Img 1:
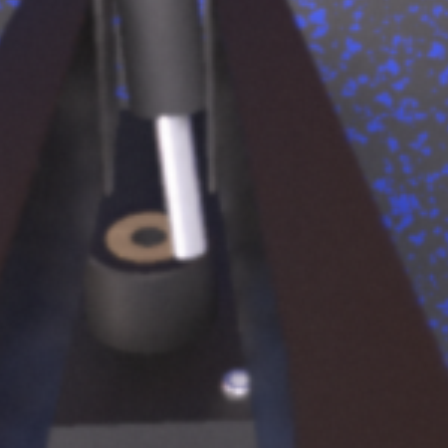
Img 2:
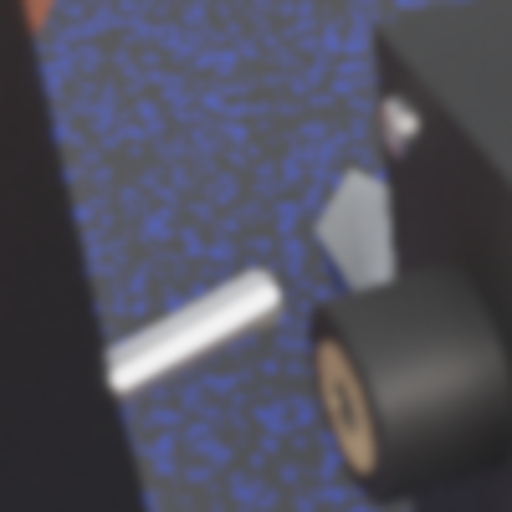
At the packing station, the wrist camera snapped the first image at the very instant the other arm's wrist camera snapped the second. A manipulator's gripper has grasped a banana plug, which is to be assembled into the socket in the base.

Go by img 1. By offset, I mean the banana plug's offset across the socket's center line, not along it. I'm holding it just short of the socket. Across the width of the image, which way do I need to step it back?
To the left.
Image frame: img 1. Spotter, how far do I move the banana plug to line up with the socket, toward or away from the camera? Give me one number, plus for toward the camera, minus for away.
-8.5 mm
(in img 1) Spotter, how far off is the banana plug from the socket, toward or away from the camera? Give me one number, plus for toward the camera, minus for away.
+8.5 mm
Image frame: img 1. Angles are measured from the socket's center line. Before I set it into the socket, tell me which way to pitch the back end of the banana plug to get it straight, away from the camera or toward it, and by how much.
Toward the camera by 11°
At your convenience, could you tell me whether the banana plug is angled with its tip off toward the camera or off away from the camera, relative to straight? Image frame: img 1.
Toward
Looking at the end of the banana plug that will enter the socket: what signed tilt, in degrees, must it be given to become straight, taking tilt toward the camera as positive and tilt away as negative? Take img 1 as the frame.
-11°
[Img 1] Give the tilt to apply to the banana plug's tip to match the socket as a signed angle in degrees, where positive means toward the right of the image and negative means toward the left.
-5°
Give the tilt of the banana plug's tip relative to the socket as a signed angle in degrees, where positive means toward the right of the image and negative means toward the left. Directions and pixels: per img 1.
+5°
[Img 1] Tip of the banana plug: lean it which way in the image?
Left
